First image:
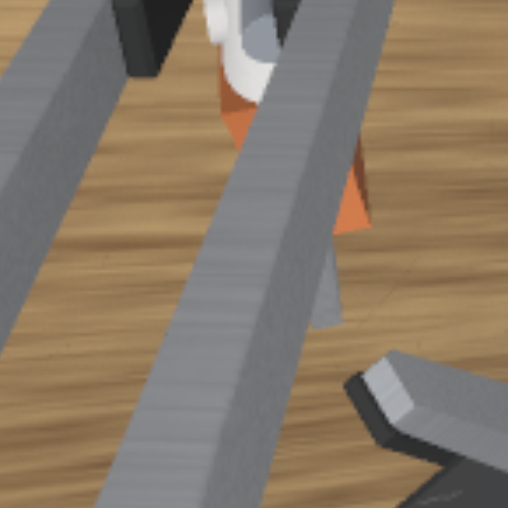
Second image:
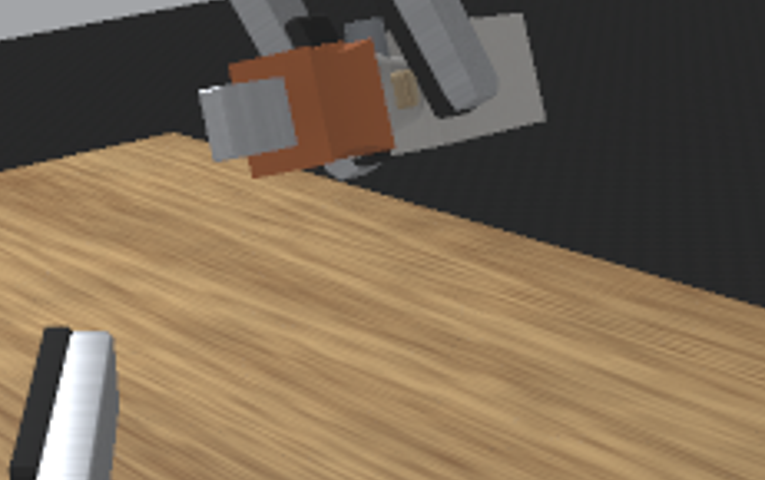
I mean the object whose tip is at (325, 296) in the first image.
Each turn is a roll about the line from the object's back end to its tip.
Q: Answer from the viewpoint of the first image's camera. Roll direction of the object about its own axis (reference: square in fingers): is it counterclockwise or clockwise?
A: counterclockwise

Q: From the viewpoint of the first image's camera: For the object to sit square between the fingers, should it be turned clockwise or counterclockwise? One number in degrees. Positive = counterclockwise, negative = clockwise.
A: -18
